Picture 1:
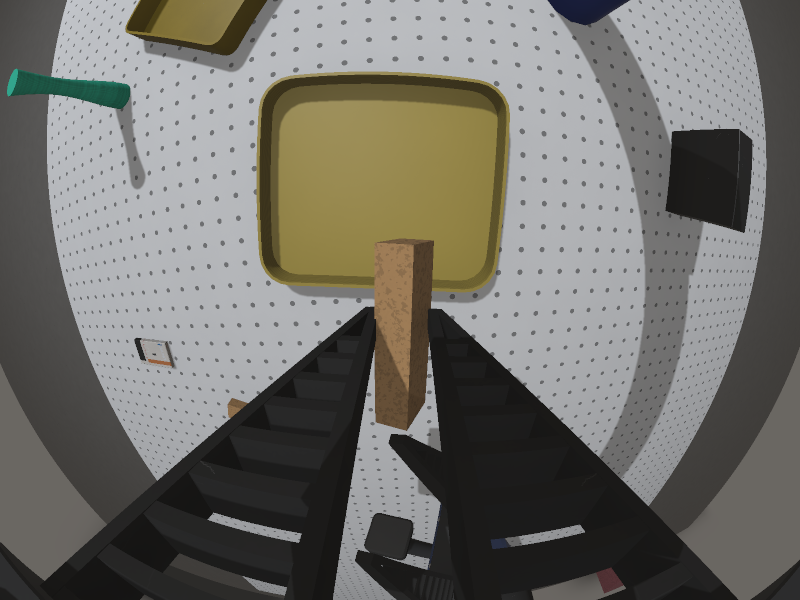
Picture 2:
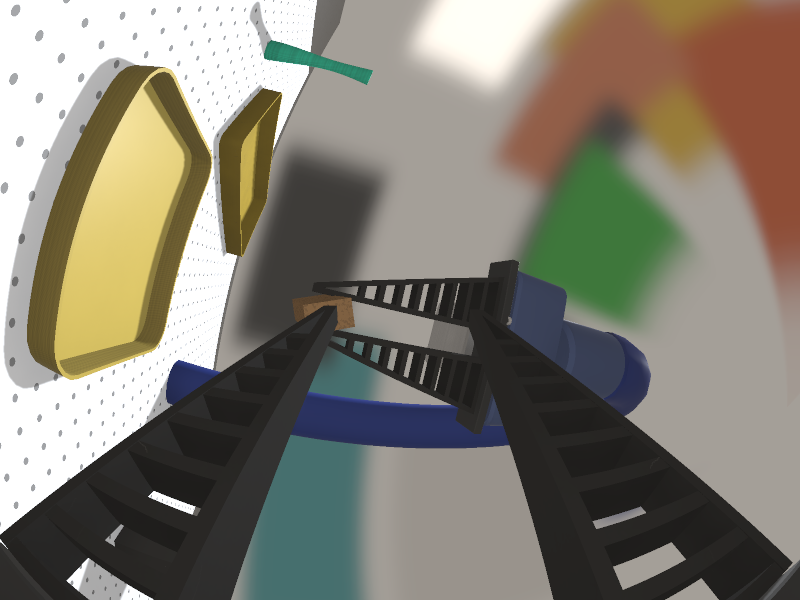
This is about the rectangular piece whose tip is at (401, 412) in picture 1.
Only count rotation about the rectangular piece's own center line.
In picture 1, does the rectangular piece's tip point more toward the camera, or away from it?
Away
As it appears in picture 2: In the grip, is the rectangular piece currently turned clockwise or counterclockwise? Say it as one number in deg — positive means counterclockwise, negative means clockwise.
21.2
